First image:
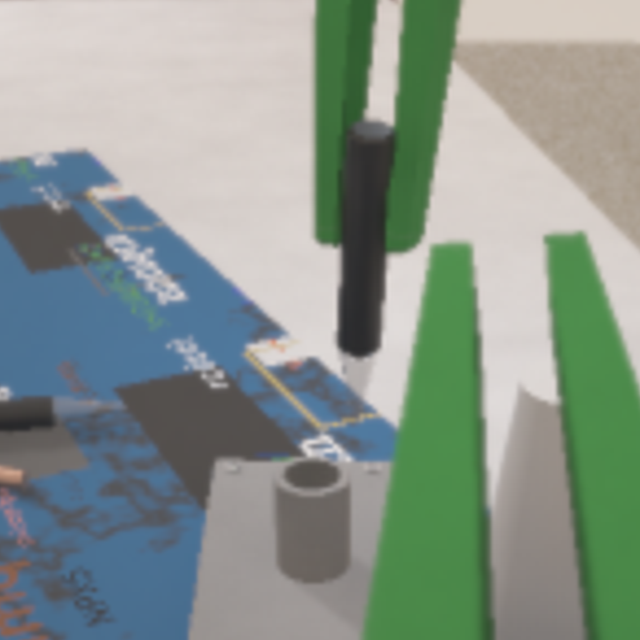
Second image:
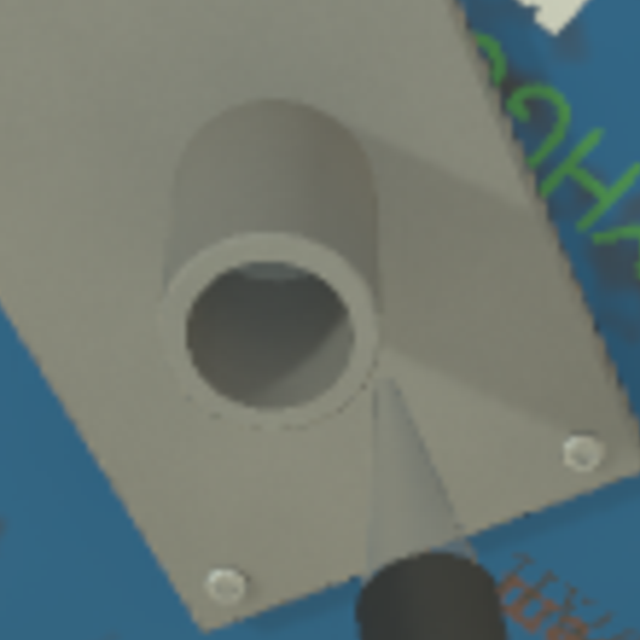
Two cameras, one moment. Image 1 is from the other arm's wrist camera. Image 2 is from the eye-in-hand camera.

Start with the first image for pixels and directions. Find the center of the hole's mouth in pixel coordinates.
[312, 474]
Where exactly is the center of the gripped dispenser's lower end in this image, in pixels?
[354, 424]
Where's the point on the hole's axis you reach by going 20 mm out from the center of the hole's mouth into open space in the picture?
[311, 400]
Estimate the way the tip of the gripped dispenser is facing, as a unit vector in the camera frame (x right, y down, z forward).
[-0.09, 0.86, 0.50]
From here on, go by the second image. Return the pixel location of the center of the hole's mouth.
[269, 337]
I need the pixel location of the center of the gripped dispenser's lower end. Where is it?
[385, 386]
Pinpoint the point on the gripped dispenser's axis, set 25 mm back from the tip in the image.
[430, 621]
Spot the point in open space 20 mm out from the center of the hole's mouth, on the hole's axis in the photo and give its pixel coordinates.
[265, 471]
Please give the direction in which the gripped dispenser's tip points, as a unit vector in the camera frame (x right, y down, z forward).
[-0.13, -0.75, 0.64]
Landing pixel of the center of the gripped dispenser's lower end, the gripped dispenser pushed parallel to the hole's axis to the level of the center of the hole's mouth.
[381, 297]
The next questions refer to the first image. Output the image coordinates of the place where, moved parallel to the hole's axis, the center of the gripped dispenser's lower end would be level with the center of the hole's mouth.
[353, 475]
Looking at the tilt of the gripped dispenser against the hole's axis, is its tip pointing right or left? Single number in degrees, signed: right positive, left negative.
-2
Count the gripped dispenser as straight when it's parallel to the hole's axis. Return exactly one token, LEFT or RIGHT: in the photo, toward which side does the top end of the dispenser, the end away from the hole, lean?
RIGHT
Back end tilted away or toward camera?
toward
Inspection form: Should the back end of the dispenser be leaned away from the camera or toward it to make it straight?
The back end should be leaned 11° away from the camera.
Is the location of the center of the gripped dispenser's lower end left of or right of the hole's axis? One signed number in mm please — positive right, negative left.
9.8
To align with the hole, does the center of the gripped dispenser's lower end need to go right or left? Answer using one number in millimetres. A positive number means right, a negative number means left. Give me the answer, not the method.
-9.8
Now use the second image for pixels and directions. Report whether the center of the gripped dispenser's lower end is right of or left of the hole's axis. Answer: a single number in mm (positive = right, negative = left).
9.1
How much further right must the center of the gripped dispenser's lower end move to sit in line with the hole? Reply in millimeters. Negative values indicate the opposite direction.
-9.1
